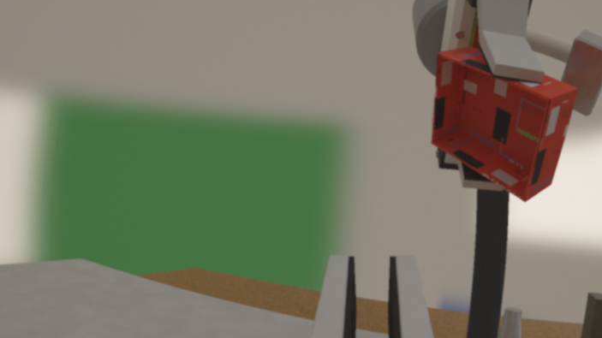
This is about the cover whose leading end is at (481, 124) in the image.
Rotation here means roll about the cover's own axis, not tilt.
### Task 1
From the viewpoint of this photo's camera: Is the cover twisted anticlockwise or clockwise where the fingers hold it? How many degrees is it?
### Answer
anticlockwise, 8.6°
